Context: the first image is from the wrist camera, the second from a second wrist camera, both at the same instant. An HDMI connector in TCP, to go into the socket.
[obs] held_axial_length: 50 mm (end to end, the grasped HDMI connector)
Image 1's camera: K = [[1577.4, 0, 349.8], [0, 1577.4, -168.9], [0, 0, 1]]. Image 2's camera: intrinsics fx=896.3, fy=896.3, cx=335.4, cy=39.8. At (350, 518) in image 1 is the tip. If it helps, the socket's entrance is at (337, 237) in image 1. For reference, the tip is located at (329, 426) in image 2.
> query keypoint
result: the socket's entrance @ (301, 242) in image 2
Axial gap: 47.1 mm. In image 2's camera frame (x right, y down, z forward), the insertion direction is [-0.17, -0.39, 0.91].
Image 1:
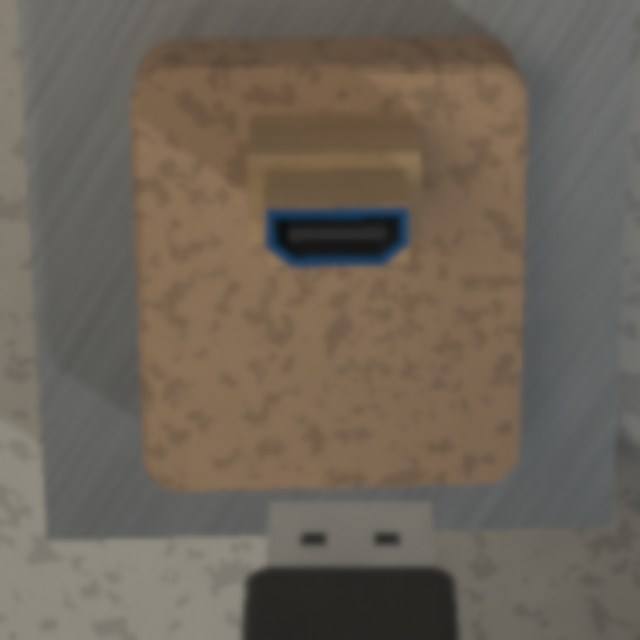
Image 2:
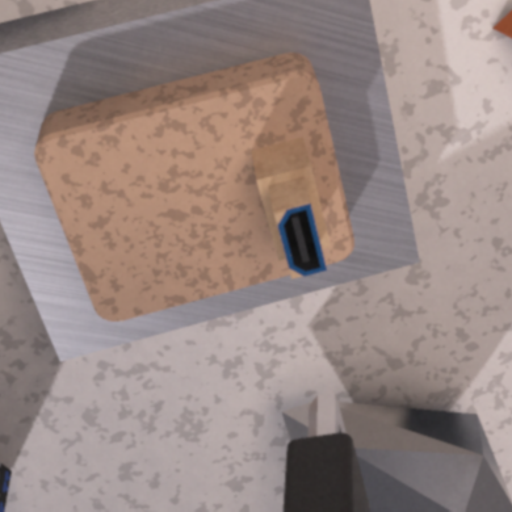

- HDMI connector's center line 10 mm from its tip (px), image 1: (350, 615)
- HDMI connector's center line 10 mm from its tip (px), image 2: (329, 481)
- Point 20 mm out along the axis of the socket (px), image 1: (342, 329)
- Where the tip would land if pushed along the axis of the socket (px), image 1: (336, 254)
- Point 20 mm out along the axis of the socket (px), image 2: (316, 307)
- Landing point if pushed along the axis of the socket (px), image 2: (290, 244)
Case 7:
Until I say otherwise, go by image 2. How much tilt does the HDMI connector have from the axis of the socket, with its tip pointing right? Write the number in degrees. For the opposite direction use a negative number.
10
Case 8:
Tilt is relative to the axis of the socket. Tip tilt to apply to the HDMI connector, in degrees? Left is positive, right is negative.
+10°
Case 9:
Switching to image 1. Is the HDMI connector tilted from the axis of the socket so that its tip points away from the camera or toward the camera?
Toward
